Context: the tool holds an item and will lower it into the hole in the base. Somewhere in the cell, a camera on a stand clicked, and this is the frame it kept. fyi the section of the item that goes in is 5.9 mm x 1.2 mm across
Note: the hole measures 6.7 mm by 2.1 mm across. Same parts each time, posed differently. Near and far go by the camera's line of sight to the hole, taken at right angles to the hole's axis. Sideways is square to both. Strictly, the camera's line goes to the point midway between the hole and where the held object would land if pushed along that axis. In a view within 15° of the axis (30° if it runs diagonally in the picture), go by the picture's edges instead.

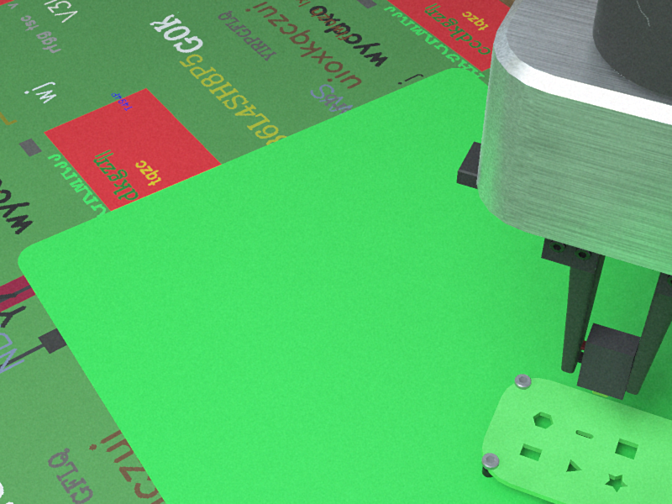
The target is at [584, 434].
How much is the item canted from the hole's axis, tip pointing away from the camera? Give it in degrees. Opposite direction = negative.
-2
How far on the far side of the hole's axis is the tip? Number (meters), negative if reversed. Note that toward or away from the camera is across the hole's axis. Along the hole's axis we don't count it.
+0.003
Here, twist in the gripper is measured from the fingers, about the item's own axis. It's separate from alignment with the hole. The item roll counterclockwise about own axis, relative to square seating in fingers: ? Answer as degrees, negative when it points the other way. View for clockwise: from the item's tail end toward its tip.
0
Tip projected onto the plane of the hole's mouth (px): [590, 430]

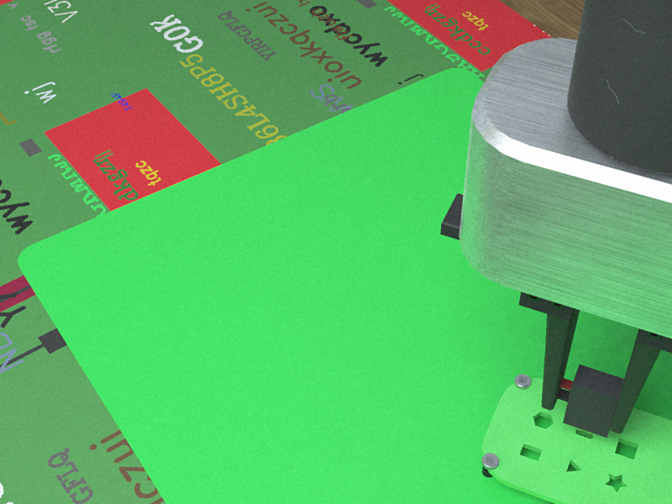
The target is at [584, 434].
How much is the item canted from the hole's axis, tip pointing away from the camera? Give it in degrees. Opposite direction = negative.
0
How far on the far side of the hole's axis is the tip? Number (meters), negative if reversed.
0.000
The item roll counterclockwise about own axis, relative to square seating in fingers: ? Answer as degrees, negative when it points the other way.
0
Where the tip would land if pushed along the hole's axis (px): [584, 434]

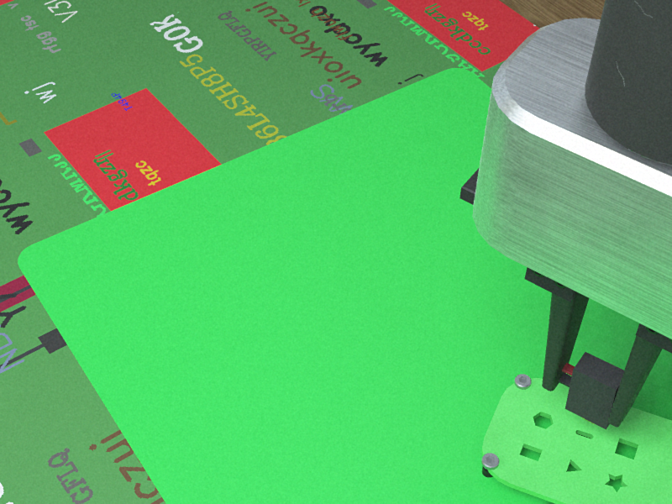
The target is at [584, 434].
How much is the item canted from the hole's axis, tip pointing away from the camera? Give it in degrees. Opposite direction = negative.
0
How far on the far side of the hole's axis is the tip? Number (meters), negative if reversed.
+0.003
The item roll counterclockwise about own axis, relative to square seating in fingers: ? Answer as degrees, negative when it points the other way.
0
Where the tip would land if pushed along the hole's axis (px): [586, 427]

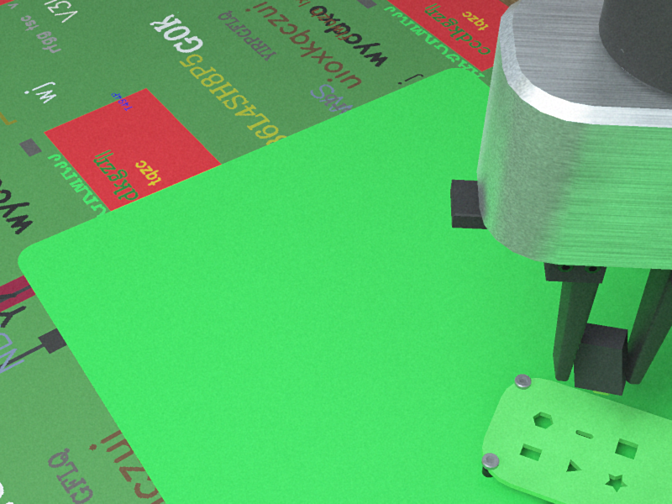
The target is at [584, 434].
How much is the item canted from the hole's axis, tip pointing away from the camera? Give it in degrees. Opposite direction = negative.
-1
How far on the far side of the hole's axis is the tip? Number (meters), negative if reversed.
0.000
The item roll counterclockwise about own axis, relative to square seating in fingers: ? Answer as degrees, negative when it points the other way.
-20
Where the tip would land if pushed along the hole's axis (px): [589, 436]

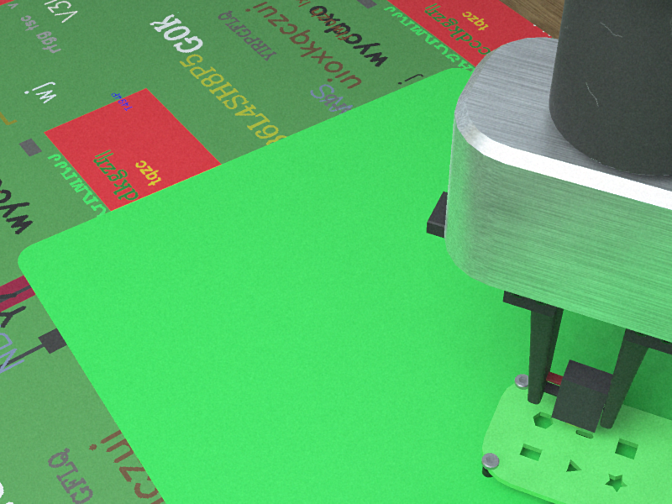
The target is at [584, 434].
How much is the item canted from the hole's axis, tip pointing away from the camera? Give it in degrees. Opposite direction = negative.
0
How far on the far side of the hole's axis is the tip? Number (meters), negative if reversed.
+0.001
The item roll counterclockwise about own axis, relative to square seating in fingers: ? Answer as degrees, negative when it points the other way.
0
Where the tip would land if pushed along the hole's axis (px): [572, 428]

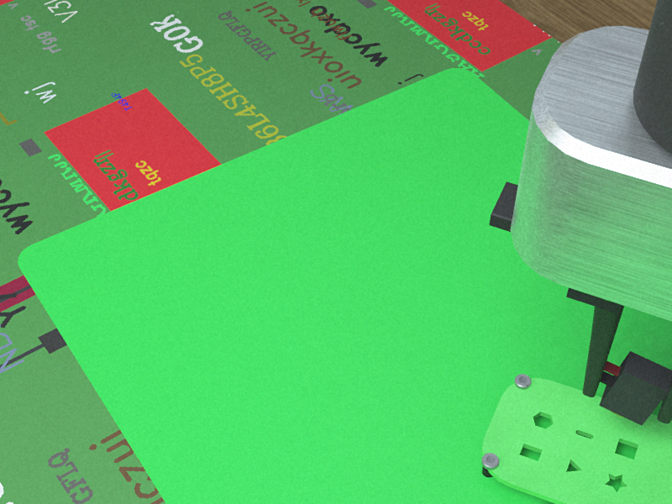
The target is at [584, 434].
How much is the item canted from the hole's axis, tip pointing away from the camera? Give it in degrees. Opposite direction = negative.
+2
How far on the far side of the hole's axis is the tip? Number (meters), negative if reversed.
+0.004
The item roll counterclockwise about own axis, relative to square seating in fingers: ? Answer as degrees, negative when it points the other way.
0
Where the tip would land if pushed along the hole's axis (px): [611, 433]

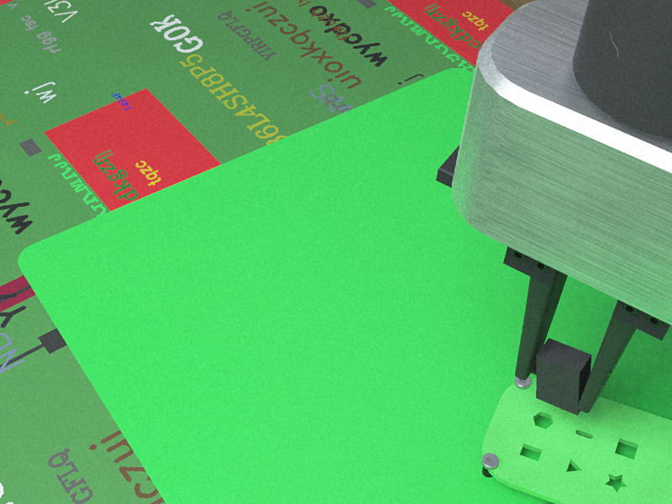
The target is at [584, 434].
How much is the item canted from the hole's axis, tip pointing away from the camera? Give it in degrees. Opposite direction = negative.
-1
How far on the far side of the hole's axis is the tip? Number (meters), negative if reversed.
+0.001
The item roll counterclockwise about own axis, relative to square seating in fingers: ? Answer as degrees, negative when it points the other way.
-2
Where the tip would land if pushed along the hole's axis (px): [558, 424]

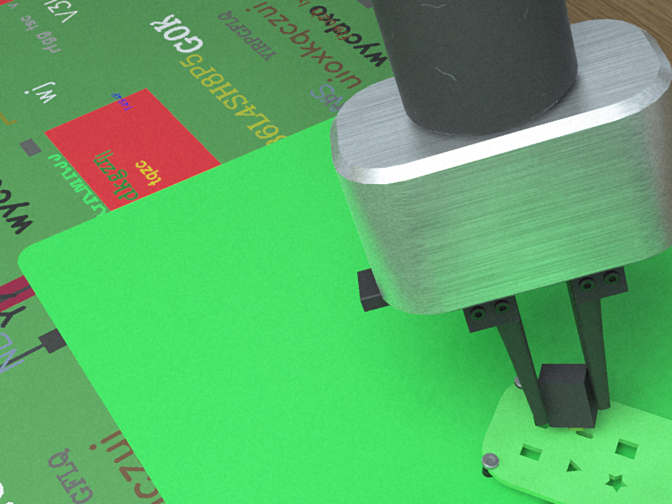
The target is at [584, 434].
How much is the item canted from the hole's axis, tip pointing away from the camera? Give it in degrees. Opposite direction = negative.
-3
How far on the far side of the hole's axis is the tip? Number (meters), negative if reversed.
0.000
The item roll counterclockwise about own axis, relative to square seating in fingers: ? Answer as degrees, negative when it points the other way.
-21
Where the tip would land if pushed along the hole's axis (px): [576, 431]
